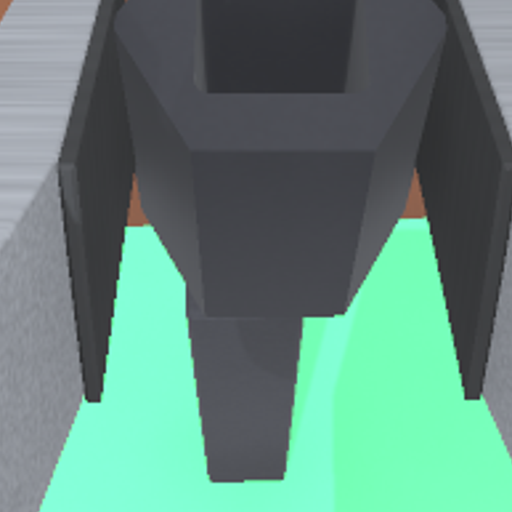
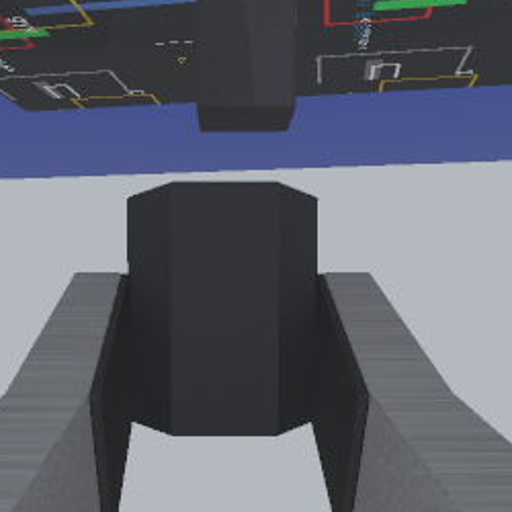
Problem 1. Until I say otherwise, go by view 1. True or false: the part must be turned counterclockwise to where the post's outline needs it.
True
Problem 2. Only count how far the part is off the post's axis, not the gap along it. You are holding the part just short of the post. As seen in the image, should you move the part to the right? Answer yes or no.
No
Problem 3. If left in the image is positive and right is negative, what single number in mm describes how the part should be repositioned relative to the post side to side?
+3.0 mm
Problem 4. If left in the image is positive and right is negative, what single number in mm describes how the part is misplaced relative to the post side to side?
-3.0 mm
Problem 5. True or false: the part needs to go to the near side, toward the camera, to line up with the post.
True
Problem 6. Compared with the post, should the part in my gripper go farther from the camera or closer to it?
It should go closer to the camera.
